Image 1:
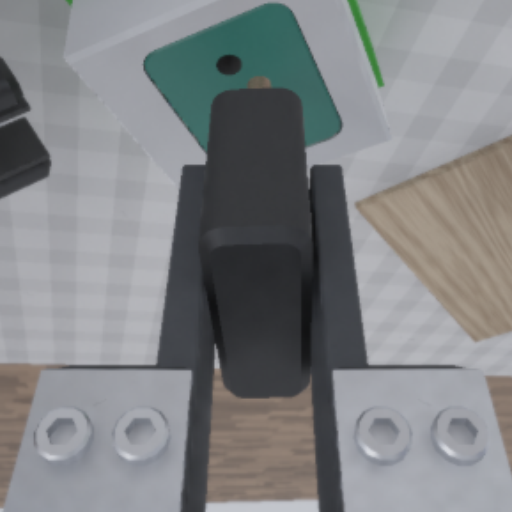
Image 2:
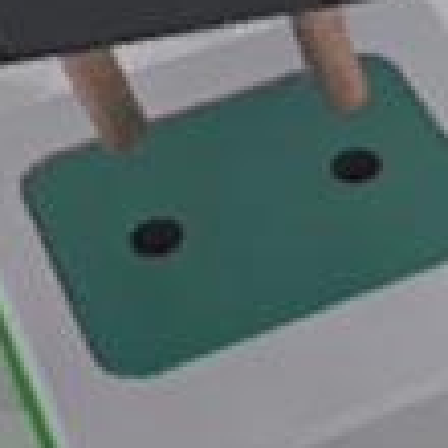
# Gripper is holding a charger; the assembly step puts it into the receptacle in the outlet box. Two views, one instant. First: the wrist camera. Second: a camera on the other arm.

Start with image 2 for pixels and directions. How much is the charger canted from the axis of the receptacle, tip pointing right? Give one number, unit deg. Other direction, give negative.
8
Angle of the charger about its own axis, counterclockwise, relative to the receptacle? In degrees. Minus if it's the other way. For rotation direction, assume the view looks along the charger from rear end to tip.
-21
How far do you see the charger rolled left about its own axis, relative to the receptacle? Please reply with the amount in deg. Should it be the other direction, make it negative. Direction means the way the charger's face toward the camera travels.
21
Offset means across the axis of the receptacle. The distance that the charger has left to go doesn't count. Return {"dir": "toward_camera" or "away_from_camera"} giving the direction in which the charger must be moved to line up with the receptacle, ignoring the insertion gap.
{"dir": "toward_camera"}
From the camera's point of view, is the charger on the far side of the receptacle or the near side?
The far side
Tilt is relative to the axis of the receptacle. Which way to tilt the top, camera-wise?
Away from the camera.
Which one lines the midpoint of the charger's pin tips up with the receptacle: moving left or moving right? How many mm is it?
right, 0.4 mm
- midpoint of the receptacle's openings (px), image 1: (249, 99)
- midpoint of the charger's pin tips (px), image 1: (261, 127)
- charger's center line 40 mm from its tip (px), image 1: (261, 296)
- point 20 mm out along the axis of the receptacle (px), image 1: (257, 174)
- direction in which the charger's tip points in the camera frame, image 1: [0.00, -0.73, 0.68]
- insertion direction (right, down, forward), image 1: [-0.08, -0.80, 0.59]
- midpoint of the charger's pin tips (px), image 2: (235, 116)
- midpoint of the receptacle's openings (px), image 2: (258, 200)
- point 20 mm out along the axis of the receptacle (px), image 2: (221, 28)
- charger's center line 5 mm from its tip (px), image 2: (218, 76)
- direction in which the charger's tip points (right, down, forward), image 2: [0.10, 0.59, 0.80]
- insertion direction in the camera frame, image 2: [-0.01, 0.66, 0.75]
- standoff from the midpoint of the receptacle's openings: 8.8 mm
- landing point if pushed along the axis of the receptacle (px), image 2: (250, 187)
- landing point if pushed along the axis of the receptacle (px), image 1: (258, 95)
